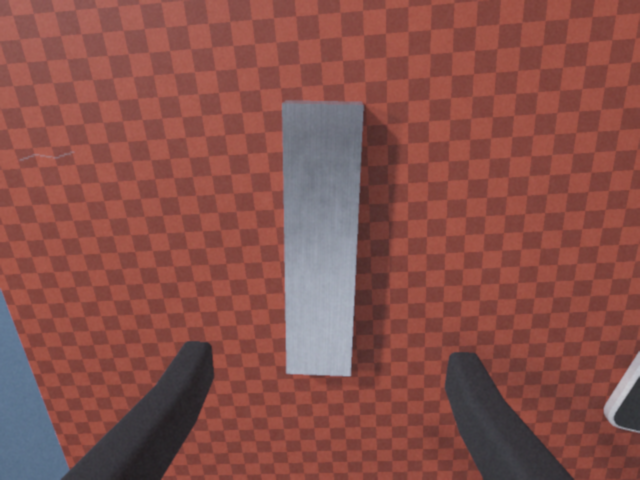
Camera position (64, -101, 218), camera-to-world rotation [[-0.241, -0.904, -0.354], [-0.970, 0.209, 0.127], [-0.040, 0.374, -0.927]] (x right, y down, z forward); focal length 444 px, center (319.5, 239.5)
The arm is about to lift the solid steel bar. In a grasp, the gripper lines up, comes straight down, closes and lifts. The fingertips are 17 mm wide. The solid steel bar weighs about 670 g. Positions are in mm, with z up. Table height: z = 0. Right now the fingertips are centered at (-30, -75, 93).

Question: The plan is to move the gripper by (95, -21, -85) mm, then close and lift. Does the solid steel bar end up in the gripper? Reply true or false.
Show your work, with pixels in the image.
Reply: Open fingertips: (238, 60) and (420, 64)
Their height above the table: 8 mm
Way in: clear.
Between the pads: nothing. They close 9 mm to the side of it.
Answer: false
